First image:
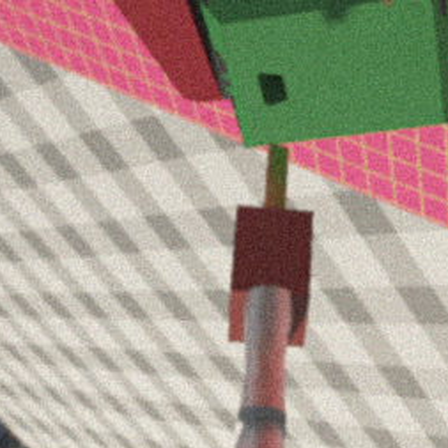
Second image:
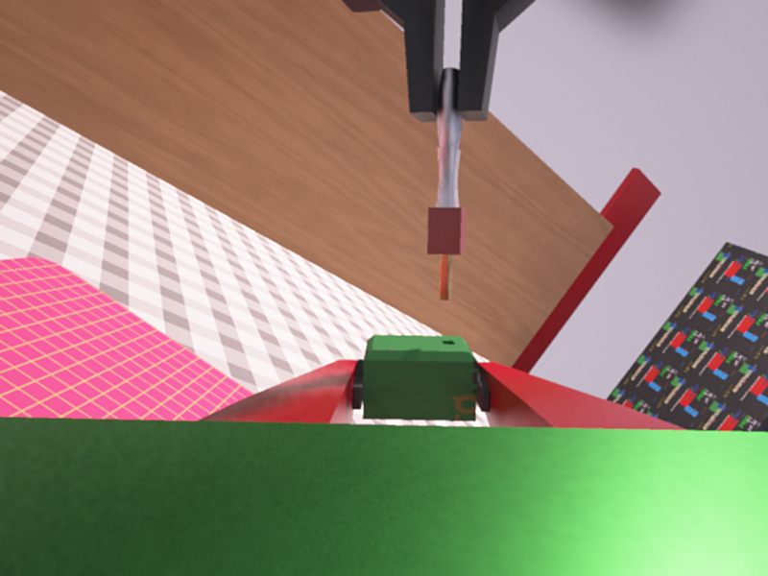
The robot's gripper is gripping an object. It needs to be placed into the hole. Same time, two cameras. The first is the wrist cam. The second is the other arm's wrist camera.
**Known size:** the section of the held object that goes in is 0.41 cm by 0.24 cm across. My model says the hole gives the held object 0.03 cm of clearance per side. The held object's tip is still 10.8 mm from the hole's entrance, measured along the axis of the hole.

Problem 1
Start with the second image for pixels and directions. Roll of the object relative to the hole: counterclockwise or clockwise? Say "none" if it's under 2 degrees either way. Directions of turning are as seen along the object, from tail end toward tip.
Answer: Clockwise
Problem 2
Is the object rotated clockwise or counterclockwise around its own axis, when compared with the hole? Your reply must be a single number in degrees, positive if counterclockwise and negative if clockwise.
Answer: -15.2
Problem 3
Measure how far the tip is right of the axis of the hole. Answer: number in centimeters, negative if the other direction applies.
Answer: -0.1
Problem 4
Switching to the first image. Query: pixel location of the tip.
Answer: x=277, y=157
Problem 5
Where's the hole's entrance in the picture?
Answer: x=273, y=88
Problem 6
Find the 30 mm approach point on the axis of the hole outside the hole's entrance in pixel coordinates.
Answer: x=257, y=299
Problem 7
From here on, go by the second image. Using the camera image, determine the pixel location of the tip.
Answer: x=445, y=299
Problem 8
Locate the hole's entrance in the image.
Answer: x=448, y=342
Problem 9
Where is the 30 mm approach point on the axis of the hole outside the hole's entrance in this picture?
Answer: x=452, y=219
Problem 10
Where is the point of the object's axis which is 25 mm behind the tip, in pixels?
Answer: x=447, y=195
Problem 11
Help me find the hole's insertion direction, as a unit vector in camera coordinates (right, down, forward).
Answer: [-0.02, 0.99, 0.13]
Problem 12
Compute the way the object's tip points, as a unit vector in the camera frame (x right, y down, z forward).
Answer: [-0.01, 0.99, 0.13]
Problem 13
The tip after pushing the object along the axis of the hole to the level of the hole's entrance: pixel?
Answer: x=443, y=342
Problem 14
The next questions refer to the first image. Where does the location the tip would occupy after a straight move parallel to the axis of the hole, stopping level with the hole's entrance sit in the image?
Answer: x=282, y=87
